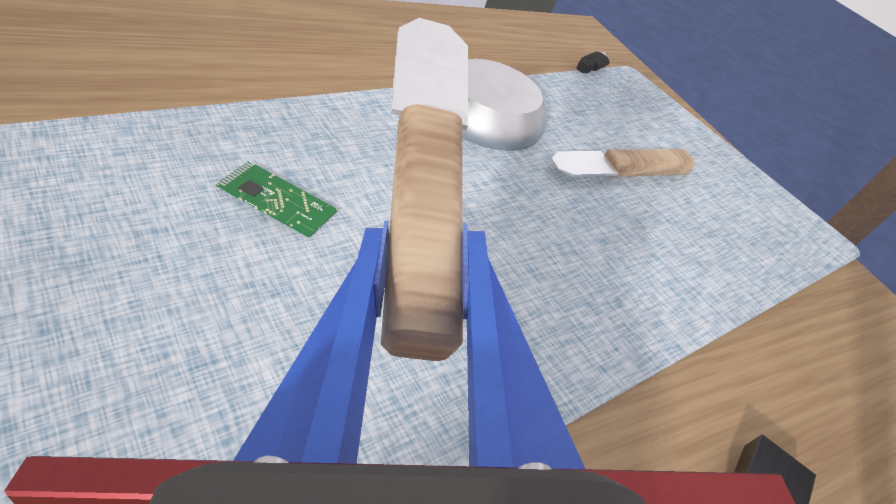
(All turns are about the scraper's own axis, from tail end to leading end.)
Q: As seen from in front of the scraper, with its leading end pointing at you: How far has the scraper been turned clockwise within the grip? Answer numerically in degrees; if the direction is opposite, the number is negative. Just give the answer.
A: -15
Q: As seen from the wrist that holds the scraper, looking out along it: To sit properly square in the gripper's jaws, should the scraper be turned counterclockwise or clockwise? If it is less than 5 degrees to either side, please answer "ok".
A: counterclockwise
